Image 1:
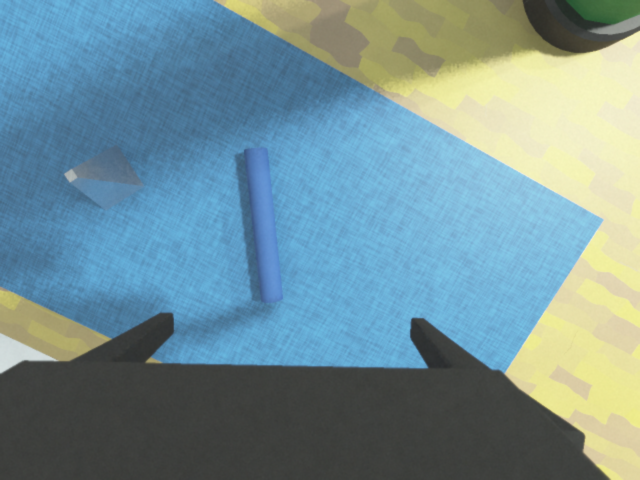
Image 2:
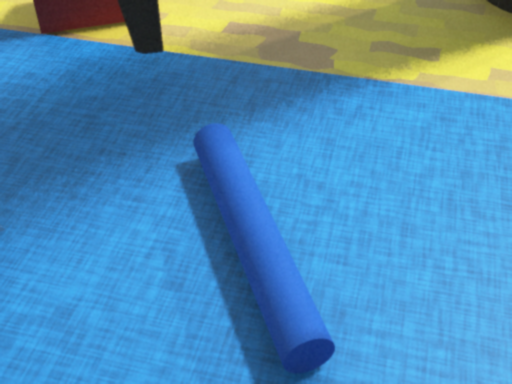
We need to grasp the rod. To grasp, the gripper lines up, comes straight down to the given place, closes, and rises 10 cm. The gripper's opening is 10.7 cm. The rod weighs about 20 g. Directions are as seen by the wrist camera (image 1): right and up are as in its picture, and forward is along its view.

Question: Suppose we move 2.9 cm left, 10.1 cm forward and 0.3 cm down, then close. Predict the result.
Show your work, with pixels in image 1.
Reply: Open fingertips: [192, 294] and [336, 297]
Their height above the table: 0.4 cm
Way in: clear.
The fingers overlap it by 1.2 cm from their tips.
Width at the pads: 1.5 cm
Once gripped, the pads press on it head-on.
Weight: about 20 g
Center of mass: [264, 226], 5.2 cm horizontally from the middle of where it's gripped
The pads can hold that.
Answer: It's held firmly, and lifts cleanly.

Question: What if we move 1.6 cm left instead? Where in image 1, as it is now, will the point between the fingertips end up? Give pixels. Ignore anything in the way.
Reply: [256, 325]

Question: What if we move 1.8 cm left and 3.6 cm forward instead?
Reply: [266, 309]

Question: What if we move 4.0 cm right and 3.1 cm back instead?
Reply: [396, 346]

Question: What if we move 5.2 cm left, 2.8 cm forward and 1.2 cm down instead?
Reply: [199, 334]
